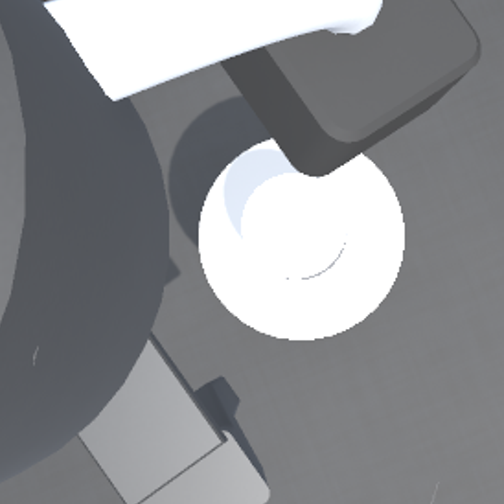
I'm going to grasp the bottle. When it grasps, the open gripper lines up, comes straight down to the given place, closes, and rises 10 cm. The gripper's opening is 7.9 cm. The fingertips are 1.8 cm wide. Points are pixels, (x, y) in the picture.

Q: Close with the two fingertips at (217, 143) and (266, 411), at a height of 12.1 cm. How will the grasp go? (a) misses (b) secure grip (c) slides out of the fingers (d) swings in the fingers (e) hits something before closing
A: c
